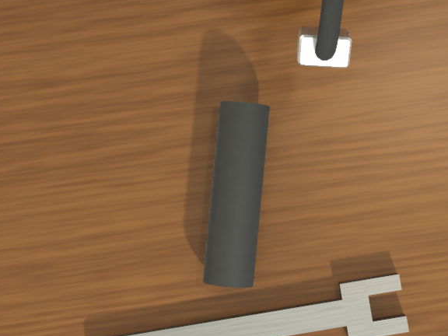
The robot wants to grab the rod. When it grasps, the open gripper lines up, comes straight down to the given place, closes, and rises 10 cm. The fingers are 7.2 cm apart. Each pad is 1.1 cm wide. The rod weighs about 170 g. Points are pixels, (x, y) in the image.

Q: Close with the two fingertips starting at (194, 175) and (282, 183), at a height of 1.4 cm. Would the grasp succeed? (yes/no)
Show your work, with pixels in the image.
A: Way in: clear.
The fingers overlap it by 2.7 cm from their tips.
Width at the pads: 4.0 cm
Once gripped, the pads press on it head-on.
Weight: about 170 g
Center of mass: (236, 193), 1.2 cm horizontally from the middle of where it's gripped
The pads can hold that.
Answer: yes
